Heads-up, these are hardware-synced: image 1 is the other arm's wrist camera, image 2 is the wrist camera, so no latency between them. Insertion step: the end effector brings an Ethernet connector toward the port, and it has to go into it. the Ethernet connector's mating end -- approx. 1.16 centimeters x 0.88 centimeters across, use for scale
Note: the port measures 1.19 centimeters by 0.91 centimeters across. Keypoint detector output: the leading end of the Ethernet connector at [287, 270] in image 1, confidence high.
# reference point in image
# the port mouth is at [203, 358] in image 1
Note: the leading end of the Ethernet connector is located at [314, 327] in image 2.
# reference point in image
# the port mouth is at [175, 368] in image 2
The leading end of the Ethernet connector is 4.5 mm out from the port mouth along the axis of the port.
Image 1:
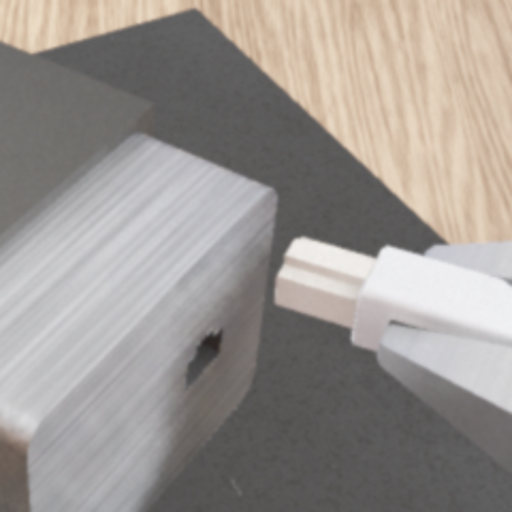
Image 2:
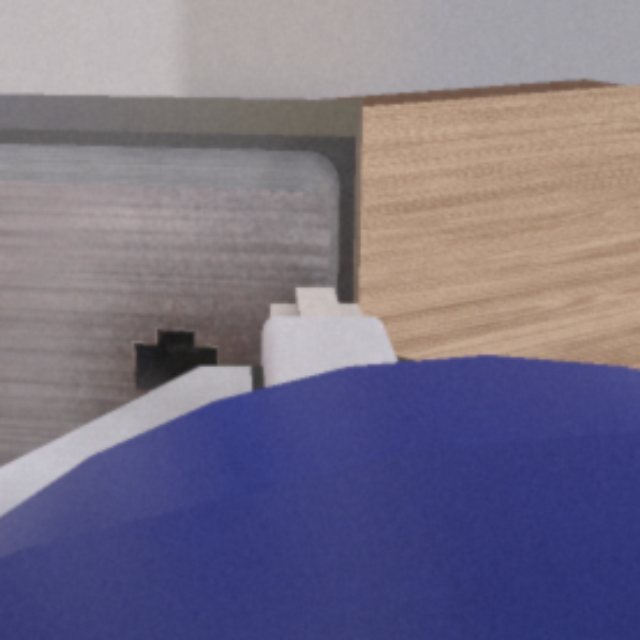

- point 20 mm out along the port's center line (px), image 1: [302, 407]
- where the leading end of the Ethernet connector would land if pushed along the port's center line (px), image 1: [265, 260]
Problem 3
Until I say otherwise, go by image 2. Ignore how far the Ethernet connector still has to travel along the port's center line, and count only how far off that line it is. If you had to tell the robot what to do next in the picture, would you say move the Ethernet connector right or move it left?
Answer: I'd say move it left.
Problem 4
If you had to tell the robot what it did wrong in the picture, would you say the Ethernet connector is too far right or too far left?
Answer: I'd say it's too far right.
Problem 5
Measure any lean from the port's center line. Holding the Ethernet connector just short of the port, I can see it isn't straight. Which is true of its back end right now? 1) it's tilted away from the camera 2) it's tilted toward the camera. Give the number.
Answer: 2
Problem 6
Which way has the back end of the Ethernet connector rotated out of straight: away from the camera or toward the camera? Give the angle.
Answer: Toward the camera, 5°
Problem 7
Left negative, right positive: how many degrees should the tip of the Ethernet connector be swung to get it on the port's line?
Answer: 7°
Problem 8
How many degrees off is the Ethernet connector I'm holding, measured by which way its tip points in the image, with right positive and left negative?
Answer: -7°
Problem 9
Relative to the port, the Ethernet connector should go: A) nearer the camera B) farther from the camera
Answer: B
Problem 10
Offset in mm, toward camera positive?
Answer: 15.0 mm
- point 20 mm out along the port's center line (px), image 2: [142, 432]
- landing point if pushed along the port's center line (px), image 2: [316, 315]
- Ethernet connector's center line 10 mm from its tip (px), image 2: [319, 353]
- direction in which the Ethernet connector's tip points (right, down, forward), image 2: [0.00, -0.15, 0.99]
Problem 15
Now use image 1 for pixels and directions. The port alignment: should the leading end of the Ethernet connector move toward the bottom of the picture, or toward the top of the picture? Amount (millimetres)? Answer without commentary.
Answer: down, 20.5 mm
